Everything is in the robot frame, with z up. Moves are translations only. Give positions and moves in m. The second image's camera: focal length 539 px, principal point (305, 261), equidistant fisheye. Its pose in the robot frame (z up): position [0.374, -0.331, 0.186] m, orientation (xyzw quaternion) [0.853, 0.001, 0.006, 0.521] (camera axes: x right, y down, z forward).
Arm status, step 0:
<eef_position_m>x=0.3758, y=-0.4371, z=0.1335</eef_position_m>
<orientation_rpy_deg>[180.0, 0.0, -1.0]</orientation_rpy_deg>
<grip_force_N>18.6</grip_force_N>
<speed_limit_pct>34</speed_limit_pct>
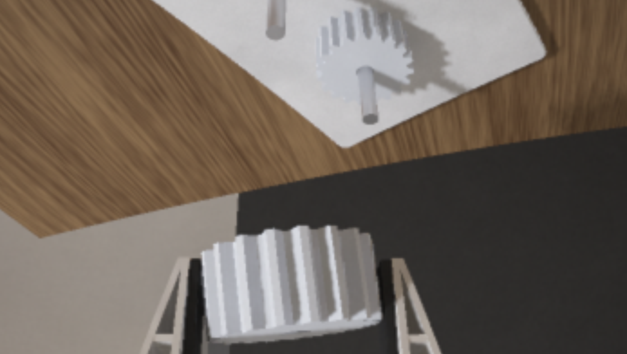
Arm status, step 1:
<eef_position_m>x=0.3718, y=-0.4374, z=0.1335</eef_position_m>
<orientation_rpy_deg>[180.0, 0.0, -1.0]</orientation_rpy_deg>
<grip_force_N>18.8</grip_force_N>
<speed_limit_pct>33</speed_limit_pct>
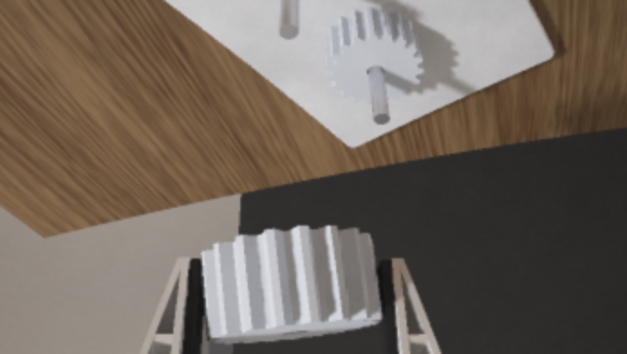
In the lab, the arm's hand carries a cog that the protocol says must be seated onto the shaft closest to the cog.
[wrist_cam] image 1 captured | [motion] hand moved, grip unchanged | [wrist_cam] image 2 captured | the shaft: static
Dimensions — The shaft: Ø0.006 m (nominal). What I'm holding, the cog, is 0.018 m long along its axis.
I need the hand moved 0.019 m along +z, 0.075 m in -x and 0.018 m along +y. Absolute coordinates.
x=0.2968, y=-0.4194, z=0.1525
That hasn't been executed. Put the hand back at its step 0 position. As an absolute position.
x=0.3758, y=-0.4371, z=0.1335
